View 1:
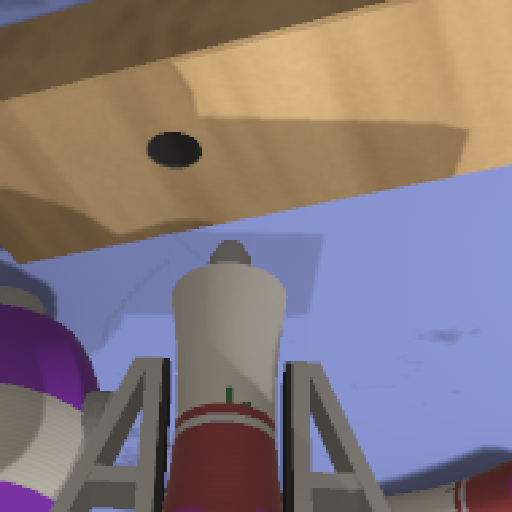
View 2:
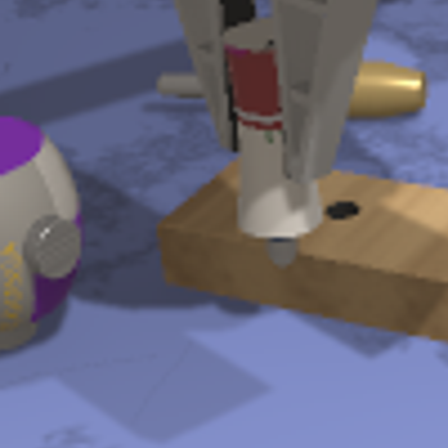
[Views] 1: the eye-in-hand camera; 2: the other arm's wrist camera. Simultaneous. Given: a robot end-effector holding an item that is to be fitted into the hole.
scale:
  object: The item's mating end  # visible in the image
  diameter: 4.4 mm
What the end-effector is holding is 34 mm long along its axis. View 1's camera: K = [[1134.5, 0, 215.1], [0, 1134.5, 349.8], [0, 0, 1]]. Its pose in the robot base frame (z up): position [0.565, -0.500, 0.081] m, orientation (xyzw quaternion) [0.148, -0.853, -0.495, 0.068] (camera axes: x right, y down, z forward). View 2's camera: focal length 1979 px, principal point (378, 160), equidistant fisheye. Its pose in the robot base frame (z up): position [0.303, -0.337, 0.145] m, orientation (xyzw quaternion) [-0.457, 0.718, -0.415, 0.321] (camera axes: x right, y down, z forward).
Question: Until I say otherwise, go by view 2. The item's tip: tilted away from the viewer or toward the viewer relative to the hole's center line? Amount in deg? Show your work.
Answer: If it were straight, the item would be seen about 61° from end-on
It's seen about 62° from end-on
Its rear end leans 62 - 61 = 1° away from the viewer, so its tip points toward the viewer
Final answer: Toward, 1 degree
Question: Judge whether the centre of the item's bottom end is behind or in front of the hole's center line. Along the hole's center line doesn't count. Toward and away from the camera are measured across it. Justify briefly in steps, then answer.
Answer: View 2: tip at (283, 261), hole at (342, 210)
View 1: tip at (230, 247), hole at (174, 150)
Let g be the gap along the axis, d the offset away from view 2's camera, and s the offset to the right in view 2
s ≈ -9.1 mm
In view 2 it looks -6.3 mm out along the axis: 0.88 g + 0.47 d + 0.01 s = -6.3
In view 1 it looks 6.7 mm across the axis (right is positive): -0.85 d + 0.53 s = 6.7
Solving: g = 0.2 mm, d = -13.6 mm
Final answer: In front
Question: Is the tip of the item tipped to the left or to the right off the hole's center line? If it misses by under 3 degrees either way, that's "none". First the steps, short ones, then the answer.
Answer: Tip at (283, 261)
30 mm back along its center line: (269, 61)
If it were straight, that would be at (259, 64)
The difference has a component of 9.9 px to the right
At about 7.54 px/mm, that's 9.9 / 7.54 = 1.3 mm
Its rear end leans asin(1.3 / 30) = 2° that way, so its tip points to the left
Final answer: none
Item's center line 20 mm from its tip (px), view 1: (226, 408)
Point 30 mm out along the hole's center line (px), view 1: (156, 433)
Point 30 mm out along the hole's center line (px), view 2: (322, 20)
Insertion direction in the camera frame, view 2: [0.08, 0.89, 0.45]
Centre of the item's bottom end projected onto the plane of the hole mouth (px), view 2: (283, 262)
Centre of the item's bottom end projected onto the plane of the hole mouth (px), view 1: (230, 245)
